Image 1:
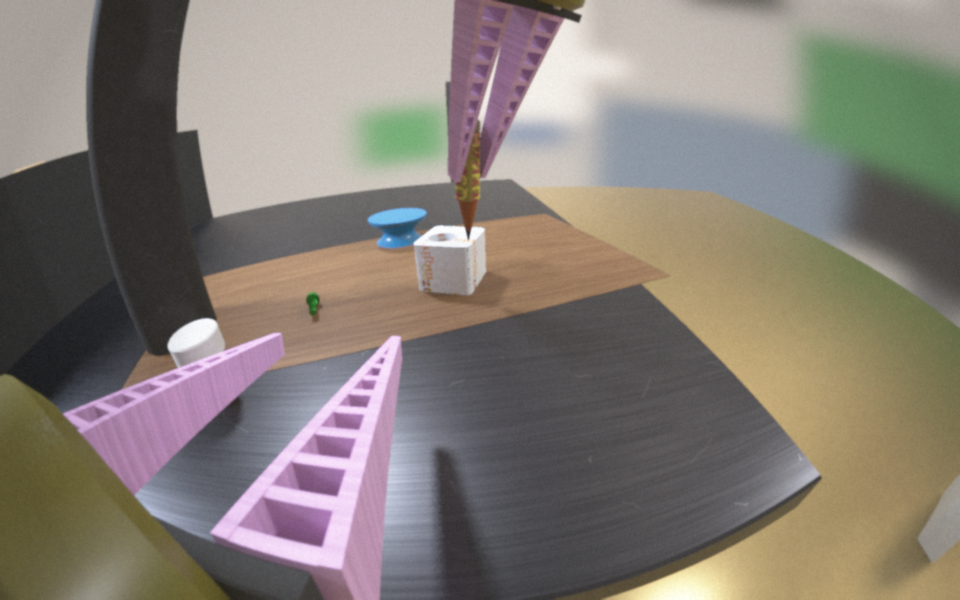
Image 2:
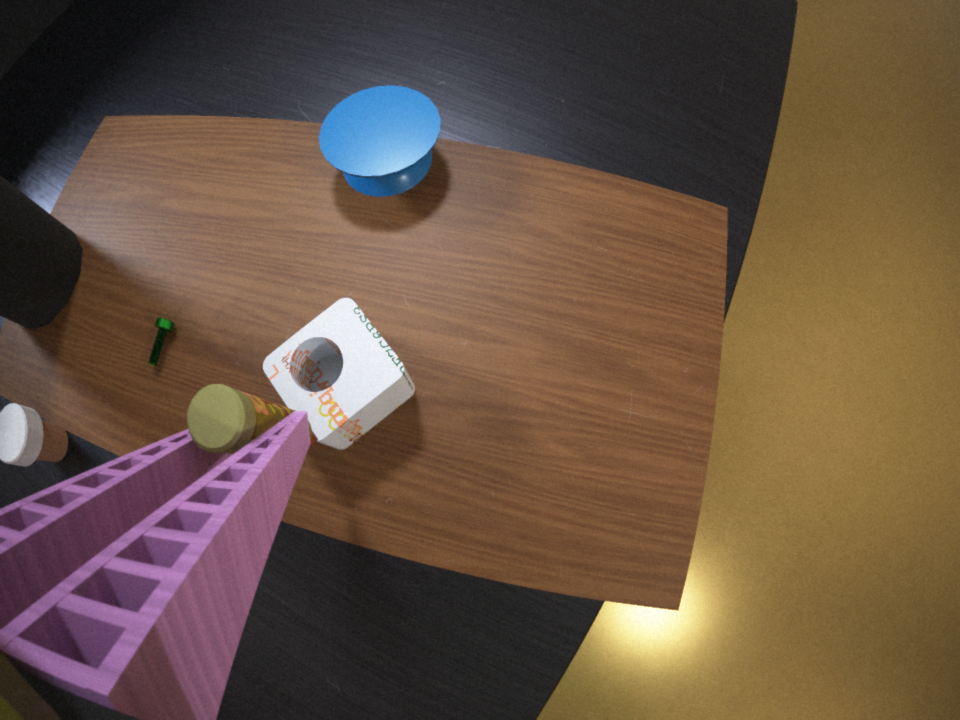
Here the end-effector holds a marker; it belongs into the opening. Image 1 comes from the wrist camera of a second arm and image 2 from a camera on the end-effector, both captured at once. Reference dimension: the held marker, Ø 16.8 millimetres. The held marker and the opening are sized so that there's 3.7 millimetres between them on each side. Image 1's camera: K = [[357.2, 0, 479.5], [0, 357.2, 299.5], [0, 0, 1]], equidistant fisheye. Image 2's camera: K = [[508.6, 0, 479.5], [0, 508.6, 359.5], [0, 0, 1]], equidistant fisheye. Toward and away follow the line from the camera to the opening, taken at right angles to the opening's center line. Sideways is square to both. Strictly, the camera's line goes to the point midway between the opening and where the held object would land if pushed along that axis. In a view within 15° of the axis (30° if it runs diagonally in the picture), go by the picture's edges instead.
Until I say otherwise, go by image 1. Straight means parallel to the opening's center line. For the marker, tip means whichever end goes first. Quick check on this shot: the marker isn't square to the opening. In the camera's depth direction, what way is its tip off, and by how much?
Away from the camera, 3°
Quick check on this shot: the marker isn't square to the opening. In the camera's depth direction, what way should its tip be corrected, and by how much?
Toward the camera, 3°
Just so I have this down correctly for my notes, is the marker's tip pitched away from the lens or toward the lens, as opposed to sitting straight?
Away
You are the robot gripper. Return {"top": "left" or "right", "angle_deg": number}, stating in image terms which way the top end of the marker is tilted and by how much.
{"top": "right", "angle_deg": 2}
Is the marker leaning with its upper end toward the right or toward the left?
Its upper end is leaning toward the right.
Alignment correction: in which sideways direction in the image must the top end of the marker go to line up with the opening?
Left
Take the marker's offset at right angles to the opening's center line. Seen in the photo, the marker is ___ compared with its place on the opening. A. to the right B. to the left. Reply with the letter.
A
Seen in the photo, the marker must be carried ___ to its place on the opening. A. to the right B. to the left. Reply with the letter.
B
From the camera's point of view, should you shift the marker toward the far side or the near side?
The far side
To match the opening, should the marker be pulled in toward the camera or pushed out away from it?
Pushed out
